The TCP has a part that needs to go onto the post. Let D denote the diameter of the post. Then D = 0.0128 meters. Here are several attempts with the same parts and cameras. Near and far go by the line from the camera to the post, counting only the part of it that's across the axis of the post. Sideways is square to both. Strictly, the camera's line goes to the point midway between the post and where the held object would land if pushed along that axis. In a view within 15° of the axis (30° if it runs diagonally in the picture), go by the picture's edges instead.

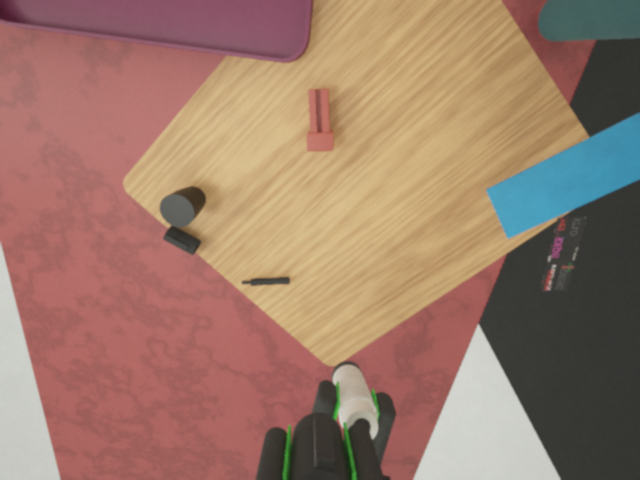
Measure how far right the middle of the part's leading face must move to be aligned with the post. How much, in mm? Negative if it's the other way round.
15.5
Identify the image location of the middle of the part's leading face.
[317, 437]
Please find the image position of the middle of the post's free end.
[364, 435]

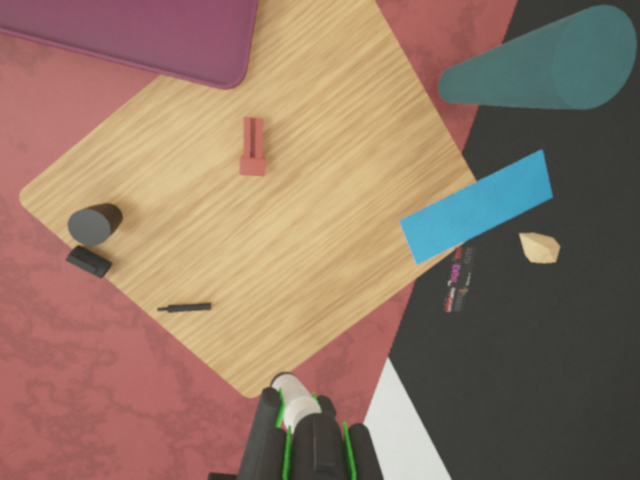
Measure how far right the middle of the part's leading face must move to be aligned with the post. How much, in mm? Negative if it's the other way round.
0.0
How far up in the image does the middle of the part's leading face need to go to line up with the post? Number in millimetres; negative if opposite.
-0.3
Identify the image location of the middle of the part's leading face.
[317, 436]
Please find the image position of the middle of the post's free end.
[311, 429]

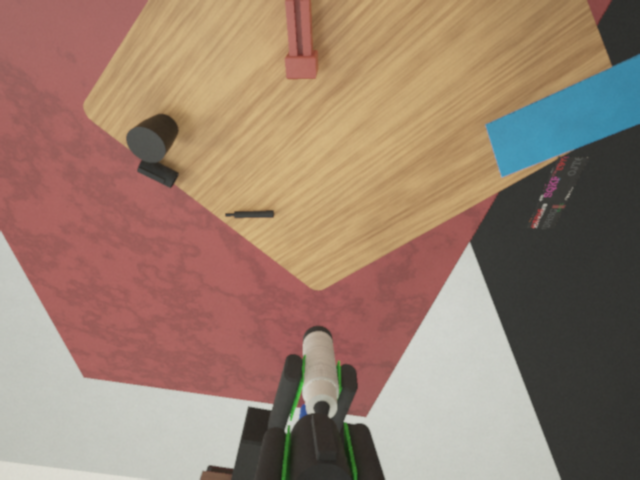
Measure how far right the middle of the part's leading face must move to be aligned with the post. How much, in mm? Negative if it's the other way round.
2.9
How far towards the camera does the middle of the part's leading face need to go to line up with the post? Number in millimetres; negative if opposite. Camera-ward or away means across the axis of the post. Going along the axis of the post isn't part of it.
-0.1
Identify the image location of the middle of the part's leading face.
[314, 438]
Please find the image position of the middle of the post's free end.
[322, 418]

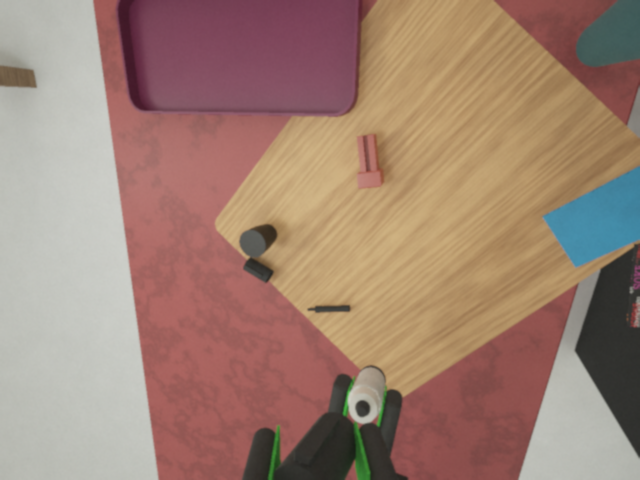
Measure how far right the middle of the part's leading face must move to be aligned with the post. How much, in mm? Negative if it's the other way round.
5.1
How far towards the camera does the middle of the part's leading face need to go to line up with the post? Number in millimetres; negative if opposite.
3.1
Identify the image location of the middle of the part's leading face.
[336, 437]
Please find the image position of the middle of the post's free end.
[361, 412]
